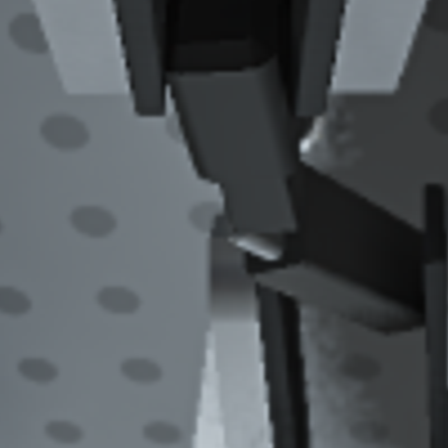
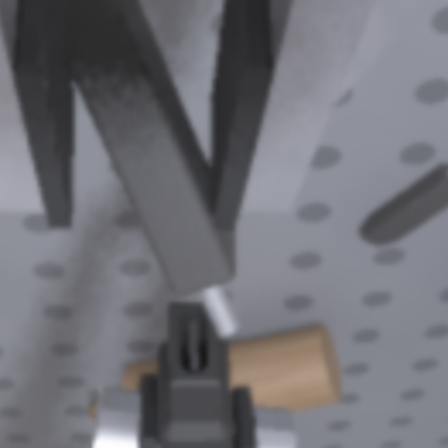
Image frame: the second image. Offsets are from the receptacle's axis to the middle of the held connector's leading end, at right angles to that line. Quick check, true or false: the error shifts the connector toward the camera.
False
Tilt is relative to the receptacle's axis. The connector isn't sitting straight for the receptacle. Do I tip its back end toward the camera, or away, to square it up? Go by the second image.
Toward
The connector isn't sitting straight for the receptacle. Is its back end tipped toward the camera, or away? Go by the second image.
Away
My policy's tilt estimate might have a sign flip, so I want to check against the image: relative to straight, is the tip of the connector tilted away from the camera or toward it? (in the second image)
The tip is tilted toward the camera.
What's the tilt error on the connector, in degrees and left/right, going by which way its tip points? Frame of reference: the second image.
20° right
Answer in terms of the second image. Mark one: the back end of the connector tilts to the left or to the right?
left
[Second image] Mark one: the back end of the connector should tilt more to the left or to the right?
right
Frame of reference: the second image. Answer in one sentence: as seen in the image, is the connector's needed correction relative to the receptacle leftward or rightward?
Its needed correction is leftward.
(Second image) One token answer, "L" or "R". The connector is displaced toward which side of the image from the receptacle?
R
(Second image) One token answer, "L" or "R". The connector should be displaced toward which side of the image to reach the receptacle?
L
